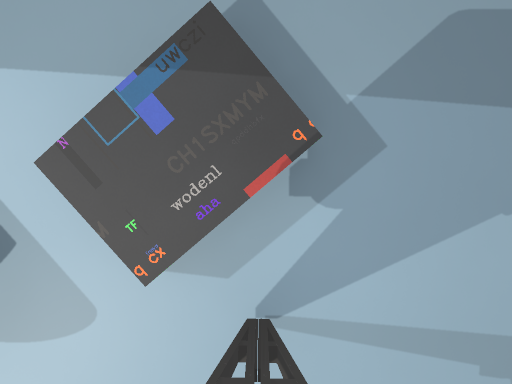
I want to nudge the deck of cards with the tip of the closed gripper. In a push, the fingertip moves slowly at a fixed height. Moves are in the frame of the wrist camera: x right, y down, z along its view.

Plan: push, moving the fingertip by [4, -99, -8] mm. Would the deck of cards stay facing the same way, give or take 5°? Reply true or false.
false

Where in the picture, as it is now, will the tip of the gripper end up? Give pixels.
[266, 99]

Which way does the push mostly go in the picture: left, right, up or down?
up

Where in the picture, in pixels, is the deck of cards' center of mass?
[182, 151]
